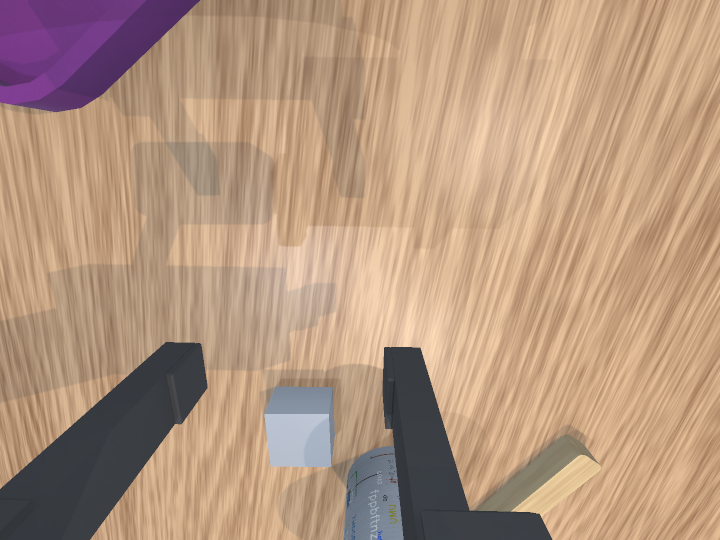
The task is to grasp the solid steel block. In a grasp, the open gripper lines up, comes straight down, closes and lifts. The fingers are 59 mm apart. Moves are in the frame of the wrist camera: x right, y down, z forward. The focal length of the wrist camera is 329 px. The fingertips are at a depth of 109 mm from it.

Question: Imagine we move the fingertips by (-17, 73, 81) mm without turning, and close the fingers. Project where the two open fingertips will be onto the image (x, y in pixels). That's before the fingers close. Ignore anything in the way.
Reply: (242, 451) and (344, 453)

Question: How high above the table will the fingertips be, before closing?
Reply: 32 mm

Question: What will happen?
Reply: The fingers miss it, and close on air.
